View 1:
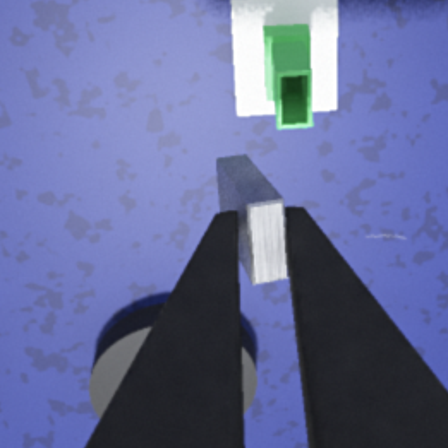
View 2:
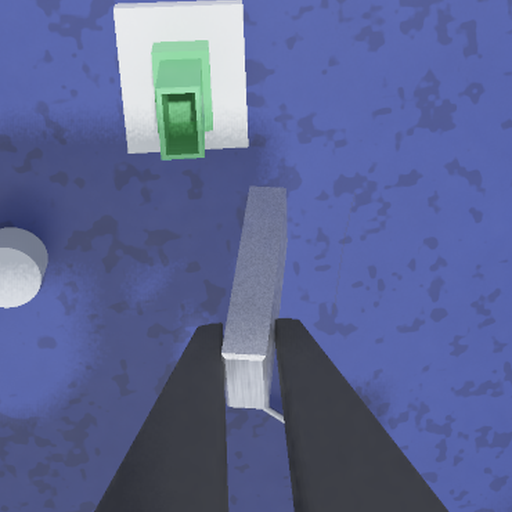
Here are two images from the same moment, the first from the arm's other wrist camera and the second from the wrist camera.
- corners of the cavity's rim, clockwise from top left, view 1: (280, 76), (307, 75), (308, 123), (281, 125)
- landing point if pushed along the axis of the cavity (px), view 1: (230, 99)
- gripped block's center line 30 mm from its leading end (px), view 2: (250, 350)
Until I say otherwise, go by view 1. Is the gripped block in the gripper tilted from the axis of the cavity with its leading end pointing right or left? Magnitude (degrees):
left, 11.2 degrees
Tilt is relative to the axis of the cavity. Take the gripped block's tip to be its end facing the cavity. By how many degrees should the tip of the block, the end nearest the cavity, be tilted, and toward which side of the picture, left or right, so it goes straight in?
11.2° to the right
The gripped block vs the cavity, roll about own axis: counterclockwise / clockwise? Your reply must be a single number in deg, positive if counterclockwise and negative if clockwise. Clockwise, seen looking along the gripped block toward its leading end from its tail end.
-0.5
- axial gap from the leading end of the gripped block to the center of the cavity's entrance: 41.8 mm
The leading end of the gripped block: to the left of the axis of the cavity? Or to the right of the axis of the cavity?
left
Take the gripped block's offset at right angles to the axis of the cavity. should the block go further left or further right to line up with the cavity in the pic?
further right
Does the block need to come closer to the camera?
No.
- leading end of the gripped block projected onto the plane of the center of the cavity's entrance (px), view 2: (256, 126)
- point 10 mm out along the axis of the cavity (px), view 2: (179, 141)
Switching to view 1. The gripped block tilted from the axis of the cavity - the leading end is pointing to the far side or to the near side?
far side
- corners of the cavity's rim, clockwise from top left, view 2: (161, 94), (194, 92), (199, 153), (166, 155)
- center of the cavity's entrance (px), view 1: (294, 100)
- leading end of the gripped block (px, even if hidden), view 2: (269, 212)
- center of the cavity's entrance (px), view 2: (180, 124)
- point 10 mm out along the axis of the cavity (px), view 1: (298, 117)
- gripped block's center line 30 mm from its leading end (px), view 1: (261, 231)
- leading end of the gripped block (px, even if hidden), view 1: (232, 187)
